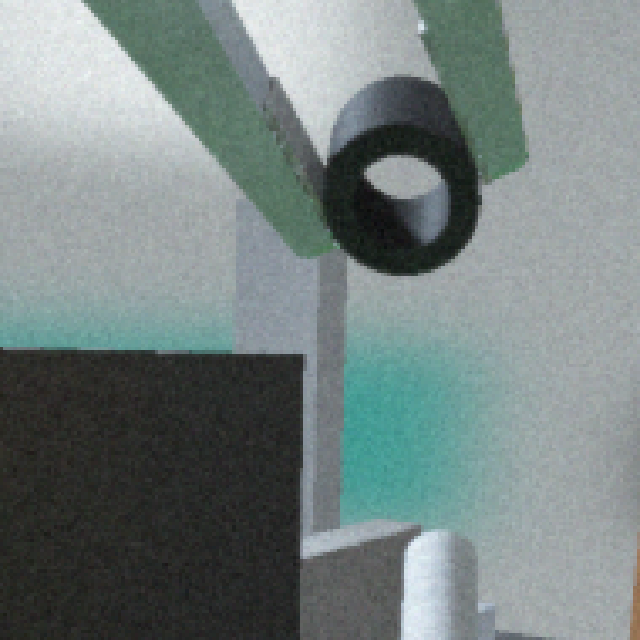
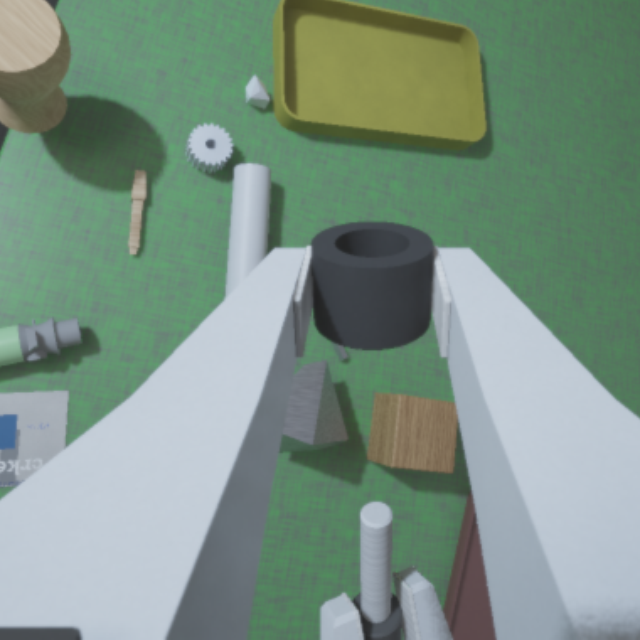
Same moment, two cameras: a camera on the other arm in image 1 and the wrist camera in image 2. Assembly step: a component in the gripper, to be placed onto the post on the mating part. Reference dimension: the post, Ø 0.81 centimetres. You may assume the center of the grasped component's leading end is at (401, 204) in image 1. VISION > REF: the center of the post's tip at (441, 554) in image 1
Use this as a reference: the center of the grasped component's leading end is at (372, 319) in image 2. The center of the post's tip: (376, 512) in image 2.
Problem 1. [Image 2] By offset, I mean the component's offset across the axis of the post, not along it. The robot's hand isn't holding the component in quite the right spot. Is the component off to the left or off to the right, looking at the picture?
It's off to the left.

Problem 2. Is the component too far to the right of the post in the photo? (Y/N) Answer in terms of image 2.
N

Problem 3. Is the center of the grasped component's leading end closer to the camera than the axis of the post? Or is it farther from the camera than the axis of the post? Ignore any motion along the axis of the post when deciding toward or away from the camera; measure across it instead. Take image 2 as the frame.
closer

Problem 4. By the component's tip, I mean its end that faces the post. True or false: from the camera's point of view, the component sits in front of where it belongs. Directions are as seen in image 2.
True

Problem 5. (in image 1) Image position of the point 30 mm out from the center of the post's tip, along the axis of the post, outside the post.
(443, 399)

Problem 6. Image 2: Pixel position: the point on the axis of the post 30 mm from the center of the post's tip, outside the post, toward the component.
(377, 413)

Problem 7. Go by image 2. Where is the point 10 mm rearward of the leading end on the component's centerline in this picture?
(372, 272)

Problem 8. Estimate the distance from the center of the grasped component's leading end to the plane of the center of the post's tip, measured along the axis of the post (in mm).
61.8

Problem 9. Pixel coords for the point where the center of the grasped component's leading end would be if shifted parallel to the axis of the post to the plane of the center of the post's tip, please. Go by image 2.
(371, 555)

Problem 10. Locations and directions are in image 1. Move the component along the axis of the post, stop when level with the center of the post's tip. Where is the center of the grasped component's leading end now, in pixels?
(383, 477)
